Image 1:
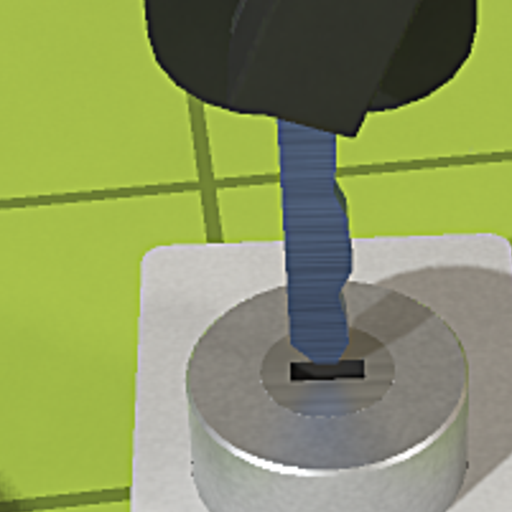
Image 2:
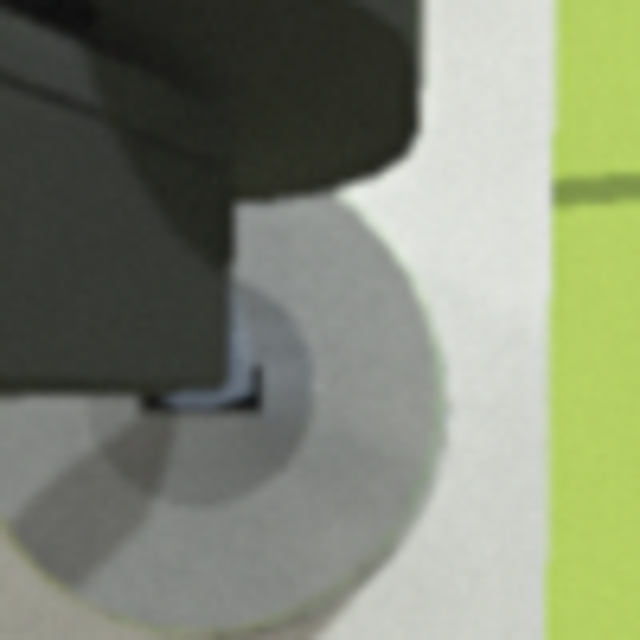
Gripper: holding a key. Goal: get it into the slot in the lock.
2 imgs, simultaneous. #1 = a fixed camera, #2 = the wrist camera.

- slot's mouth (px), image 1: x=327, y=370
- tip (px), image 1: x=326, y=354
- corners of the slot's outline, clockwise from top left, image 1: x=290, y=362, x=363, y=359, x=365, y=378, x=291, y=381
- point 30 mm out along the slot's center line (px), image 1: x=320, y=111
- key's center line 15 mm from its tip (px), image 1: x=321, y=249
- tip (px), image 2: x=197, y=386
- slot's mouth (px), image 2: x=199, y=389
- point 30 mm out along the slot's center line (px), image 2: x=120, y=322
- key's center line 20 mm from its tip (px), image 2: x=154, y=270
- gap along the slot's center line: 2 mm
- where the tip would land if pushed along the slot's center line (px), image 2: x=201, y=389
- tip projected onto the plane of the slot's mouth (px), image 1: x=326, y=370
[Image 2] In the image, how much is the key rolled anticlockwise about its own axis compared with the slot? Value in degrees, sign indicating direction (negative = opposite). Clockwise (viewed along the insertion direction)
-1
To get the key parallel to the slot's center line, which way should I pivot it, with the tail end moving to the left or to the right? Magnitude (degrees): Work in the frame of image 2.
1 deg left
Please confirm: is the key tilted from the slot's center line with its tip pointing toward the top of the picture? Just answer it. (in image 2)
no
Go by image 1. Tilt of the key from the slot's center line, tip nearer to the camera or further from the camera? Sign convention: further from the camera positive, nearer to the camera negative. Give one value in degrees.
+10
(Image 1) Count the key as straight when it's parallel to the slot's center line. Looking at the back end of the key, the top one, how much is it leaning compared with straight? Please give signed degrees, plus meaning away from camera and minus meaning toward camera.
-10°
